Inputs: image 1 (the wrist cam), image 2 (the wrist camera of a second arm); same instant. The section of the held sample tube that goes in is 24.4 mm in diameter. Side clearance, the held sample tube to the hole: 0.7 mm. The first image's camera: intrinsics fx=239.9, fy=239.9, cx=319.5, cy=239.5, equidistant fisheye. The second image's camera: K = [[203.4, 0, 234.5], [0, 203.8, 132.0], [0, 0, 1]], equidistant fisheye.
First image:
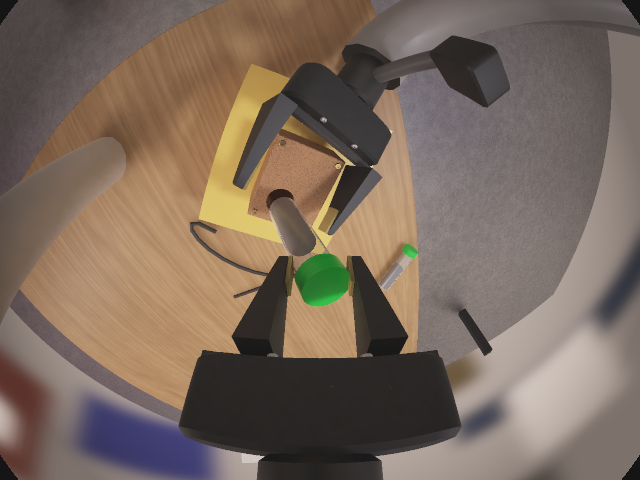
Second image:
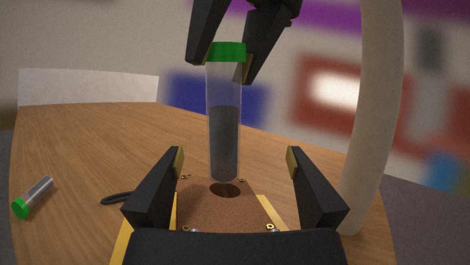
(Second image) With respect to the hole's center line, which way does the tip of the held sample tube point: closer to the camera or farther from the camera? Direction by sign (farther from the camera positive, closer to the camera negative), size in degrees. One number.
7
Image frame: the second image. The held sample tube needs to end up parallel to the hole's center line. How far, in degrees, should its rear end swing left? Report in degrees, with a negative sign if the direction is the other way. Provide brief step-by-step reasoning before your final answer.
Tip at (223, 176)
50 mm back along its center line: (223, 114)
If it were straight, that would be at (234, 114)
The difference has a component of 9.9 px left
At about 1.39 px/mm, that's 9.9 / 1.39 = 7.1 mm
Its rear end leans asin(7.1 / 50) = 8° that way, so its tip points right
=> -8
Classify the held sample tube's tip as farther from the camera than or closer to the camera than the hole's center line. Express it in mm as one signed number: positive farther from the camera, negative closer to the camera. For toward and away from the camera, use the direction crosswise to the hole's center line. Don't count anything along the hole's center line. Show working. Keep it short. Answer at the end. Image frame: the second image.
The second image: tip at (223, 176), hole at (225, 189)
The first image: tip at (282, 209), hole at (280, 201)
Let g be the gap along the axis, d the offset away from the second image's camera, and s the offset to the right in the second image
s ≈ -2.6 mm
In the second image it looks 10.2 mm out along the axis: 0.88 g + 0.48 d = 10.2
In the first image it looks 1.5 mm across the axis (right is positive): -0.66 d - 0.75 s = 1.5
Solving: g = 11.2 mm, d = 0.7 mm
=> 0.7
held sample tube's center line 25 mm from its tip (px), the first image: (290, 223)
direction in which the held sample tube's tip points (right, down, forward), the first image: [-0.36, -0.53, 0.77]
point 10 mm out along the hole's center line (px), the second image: (226, 178)
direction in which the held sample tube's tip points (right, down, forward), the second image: [-0.02, 0.94, 0.33]
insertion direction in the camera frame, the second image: [-0.16, 0.96, 0.21]
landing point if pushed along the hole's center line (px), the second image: (222, 188)
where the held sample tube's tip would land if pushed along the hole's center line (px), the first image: (282, 204)
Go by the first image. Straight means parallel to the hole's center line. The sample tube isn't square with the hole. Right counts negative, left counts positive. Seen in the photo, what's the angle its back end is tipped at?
-11°
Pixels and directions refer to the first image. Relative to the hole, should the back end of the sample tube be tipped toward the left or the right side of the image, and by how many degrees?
Toward the left side, 11 degrees
